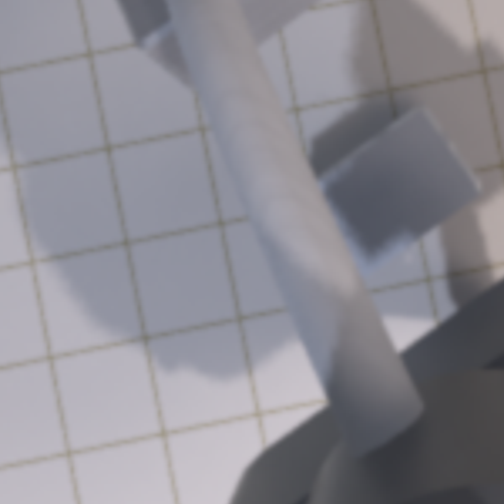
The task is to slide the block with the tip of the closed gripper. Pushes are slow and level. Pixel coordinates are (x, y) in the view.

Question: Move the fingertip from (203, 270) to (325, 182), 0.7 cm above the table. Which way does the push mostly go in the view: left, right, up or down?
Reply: right

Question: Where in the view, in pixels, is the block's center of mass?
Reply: (390, 190)

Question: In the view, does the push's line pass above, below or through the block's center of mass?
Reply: Above it

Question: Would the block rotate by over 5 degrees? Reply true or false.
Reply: true
